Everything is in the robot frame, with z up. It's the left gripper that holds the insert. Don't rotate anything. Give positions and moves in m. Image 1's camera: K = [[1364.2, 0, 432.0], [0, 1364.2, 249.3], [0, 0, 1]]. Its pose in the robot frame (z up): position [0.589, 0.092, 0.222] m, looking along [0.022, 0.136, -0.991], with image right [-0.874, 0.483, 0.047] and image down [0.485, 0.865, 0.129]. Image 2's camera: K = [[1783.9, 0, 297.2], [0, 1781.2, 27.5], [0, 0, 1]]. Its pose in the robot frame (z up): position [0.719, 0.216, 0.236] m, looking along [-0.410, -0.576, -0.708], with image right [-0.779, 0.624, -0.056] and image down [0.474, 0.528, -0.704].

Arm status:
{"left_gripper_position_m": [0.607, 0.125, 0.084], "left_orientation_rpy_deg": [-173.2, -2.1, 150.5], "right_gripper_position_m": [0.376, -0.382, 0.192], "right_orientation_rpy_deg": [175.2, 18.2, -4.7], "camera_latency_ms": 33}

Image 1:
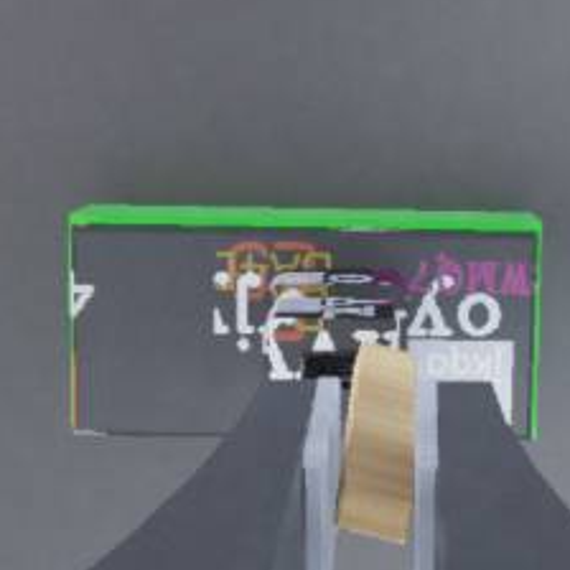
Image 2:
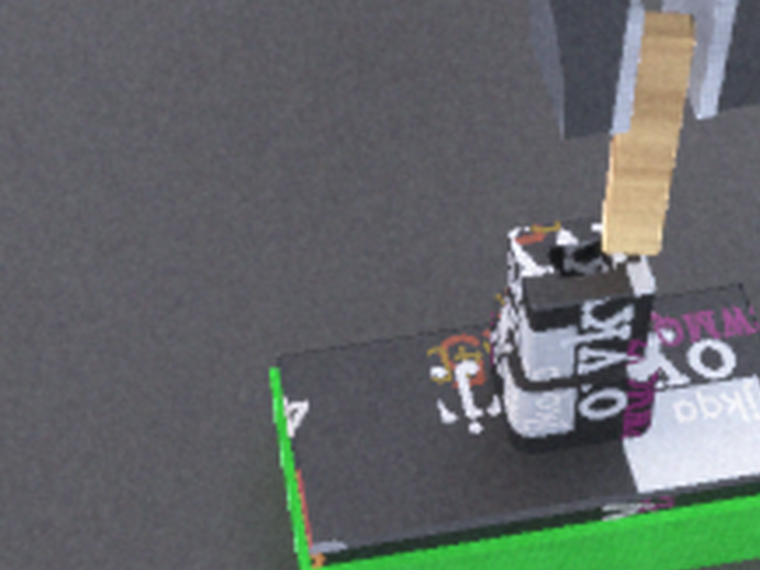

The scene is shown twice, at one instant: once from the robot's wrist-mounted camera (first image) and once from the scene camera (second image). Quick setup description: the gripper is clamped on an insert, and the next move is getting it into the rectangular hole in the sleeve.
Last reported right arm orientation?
[175.2, 18.2, -4.7]
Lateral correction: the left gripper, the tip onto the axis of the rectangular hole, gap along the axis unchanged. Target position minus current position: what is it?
[0.006, -0.002, 0.000]
